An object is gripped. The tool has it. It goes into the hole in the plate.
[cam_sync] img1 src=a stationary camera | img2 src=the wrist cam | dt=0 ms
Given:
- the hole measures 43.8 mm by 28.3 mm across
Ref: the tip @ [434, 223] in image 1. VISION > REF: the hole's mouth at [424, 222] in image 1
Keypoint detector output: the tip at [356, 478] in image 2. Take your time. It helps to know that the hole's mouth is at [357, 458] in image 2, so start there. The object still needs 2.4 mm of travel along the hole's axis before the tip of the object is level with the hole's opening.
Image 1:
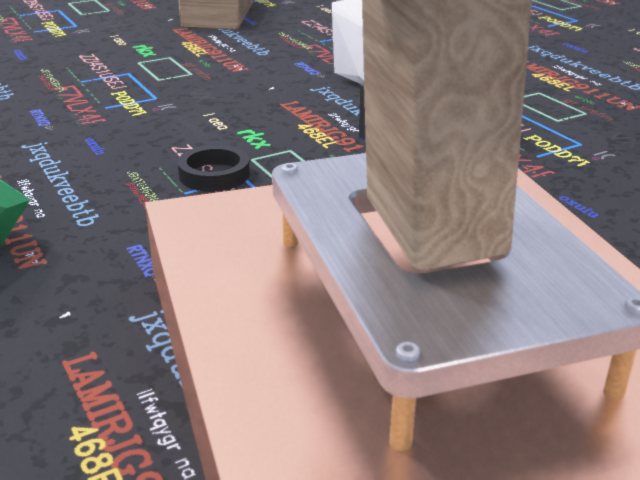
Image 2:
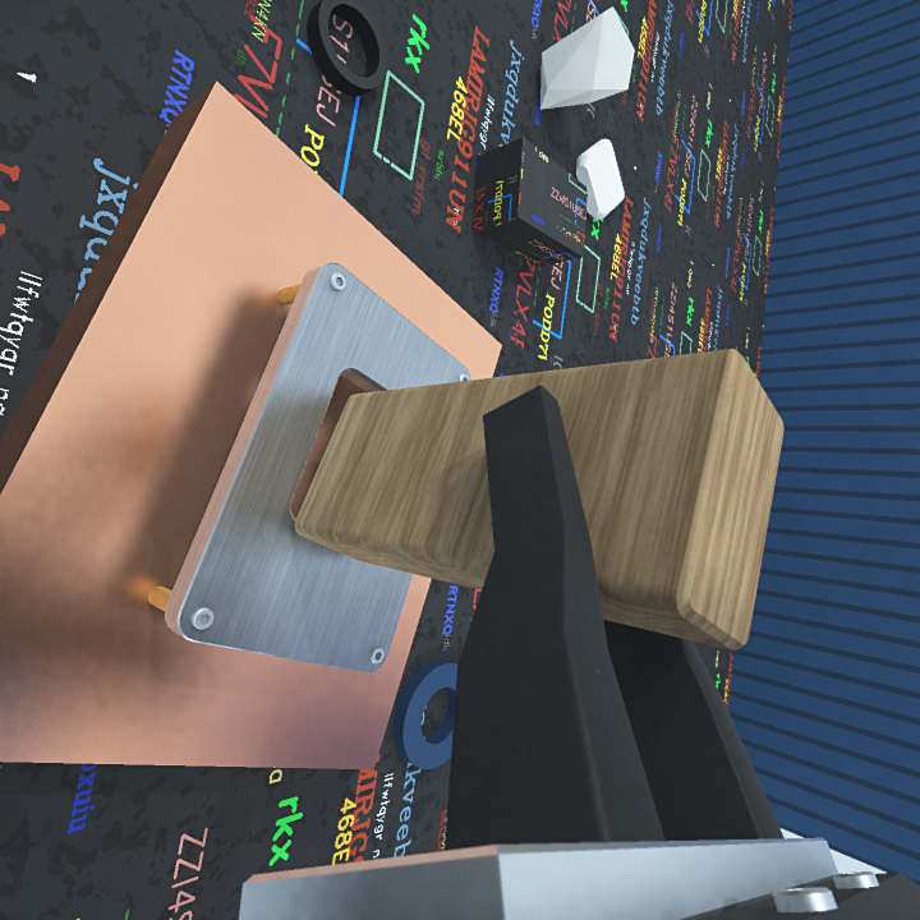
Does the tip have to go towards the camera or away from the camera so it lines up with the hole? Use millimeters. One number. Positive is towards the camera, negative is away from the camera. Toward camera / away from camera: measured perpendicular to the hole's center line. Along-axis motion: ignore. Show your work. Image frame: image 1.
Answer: Image 1: tip at [434, 223], hole at [424, 222]
Image 2: tip at [356, 478], hole at [357, 458]
Let g be the gap along the axis, d the offset away from image 1's camera, and s the offset to the right in image 1
s ≈ 2.7 mm
In image 1 it looks -0.3 mm out along the axis: 0.87 g + 0.49 d = -0.3
In image 2 it looks 5.3 mm across the axis (down is positive): -0.69 d + 0.72 s = 5.3
Solving: g = 2.4 mm, d = -4.9 mm
Answer: -4.9
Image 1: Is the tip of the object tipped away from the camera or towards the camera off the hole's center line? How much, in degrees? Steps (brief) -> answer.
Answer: Tip at [434, 223]
50 mm back along its center line: [439, 36]
If it were straight, that would be at [452, 34]
The difference has a component of 1.8 px towards the camera
At about 1.28 px/mm, that's 1.8 / 1.28 = 1.4 mm
Its tail end leans asin(1.4 / 50) = 2° that way, so its tip points away from the camera
Answer: 2° away
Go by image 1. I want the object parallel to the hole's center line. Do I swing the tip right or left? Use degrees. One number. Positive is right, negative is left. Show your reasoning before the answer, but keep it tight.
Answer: Tip at [434, 223]
50 mm back along its center line: [439, 36]
If it were straight, that would be at [452, 34]
The difference has a component of 12.9 px left
At about 4.41 px/mm, that's 12.9 / 4.41 = 2.9 mm
Its tail end leans asin(2.9 / 50) = 3° that way, so its tip points right
Answer: -3
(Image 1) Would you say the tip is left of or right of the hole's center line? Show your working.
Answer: Tip at [434, 223], hole at [424, 222]
Gap along the axis ≈ 2.4 mm
Pushed straight in, it lands at [434, 231]
Its miss has a component of 10.2 px right
Scale that way ≈ 3.8 px/mm
Offset = 10.2 / 3.8 = 2.7 mm
Answer: right
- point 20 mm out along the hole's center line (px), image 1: [430, 154]
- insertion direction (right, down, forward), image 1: [-0.01, 0.86, 0.51]
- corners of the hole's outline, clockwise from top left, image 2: [345, 365], [414, 411], [368, 547], [288, 516]
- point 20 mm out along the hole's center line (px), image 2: [405, 461]
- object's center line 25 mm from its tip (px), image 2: [414, 481]
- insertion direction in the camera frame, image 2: [-0.74, -0.03, 0.68]
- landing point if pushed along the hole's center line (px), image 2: [351, 477]
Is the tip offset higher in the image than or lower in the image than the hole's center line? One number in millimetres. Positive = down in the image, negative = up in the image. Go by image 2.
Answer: 5.3
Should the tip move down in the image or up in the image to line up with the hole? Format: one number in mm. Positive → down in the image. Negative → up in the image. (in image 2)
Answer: -5.3
